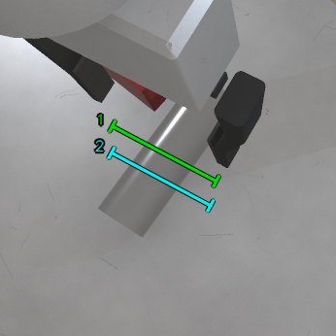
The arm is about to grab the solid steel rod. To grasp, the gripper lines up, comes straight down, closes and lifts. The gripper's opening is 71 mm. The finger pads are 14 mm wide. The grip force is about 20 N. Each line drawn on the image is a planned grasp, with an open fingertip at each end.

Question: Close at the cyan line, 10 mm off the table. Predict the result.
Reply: It's held firmly, and lifts cleanly.
